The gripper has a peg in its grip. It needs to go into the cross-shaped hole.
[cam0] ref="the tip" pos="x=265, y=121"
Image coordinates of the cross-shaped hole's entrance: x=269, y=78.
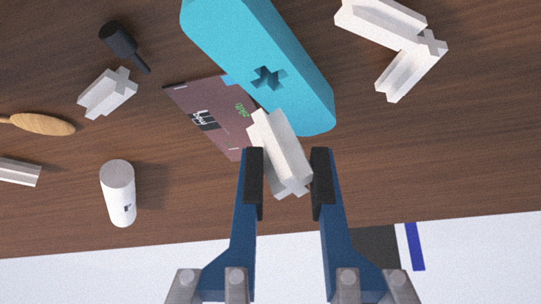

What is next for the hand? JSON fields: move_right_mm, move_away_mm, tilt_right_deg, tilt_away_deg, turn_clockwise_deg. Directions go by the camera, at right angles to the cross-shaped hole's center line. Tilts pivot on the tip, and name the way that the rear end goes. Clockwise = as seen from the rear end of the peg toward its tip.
{"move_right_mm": 1.8, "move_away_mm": 1.7, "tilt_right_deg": -19, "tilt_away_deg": 10, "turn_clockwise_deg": -5}
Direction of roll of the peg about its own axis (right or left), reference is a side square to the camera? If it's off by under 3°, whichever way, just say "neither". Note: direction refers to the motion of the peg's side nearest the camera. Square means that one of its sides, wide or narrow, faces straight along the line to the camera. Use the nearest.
left
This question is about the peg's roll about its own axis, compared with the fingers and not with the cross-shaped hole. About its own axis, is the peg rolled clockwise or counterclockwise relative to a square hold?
counterclockwise
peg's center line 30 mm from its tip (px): x=288, y=171
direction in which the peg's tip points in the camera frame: [-0.33, -0.75, 0.58]
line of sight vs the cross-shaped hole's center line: 50°
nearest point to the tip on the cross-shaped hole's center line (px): x=269, y=123
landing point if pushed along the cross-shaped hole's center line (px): x=265, y=76
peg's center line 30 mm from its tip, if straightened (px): x=264, y=181
